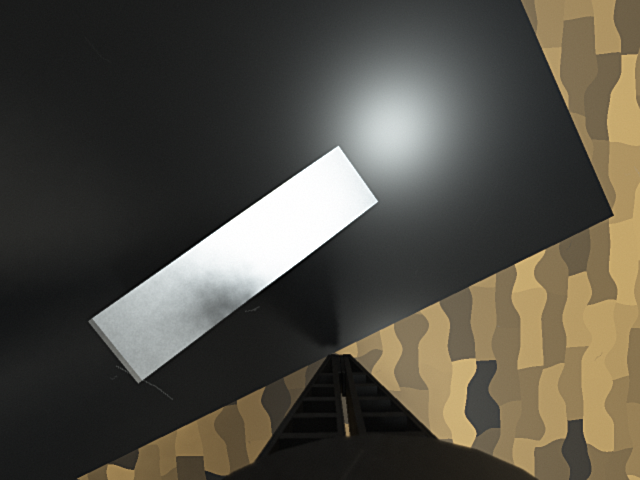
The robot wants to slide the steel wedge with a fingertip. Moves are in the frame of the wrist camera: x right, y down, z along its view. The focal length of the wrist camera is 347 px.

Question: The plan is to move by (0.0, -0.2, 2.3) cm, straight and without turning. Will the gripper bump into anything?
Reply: Yes.

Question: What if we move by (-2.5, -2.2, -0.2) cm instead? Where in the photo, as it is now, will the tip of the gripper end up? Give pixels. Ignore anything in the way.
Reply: (282, 315)

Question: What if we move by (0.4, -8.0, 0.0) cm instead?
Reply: (349, 182)
